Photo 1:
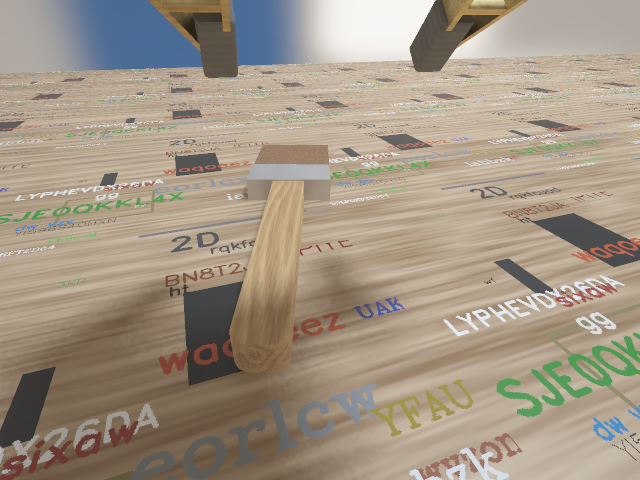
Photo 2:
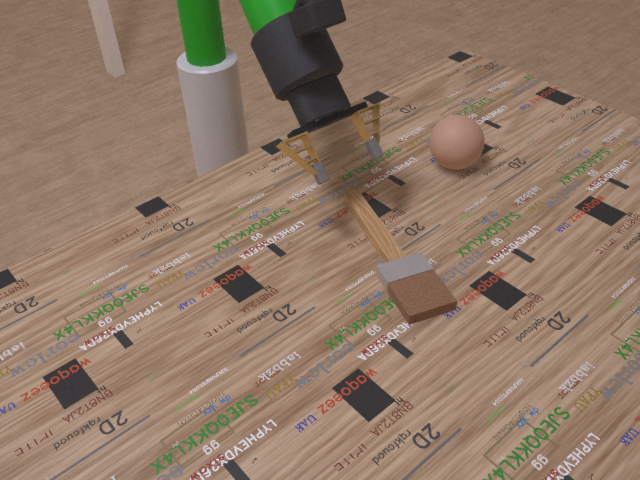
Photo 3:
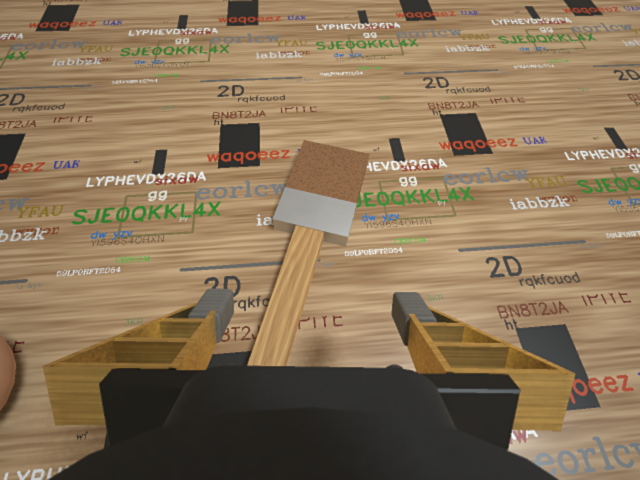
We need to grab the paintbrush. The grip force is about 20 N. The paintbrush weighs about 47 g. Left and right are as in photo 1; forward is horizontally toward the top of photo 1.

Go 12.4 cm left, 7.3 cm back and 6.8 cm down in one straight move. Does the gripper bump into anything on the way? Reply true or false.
true
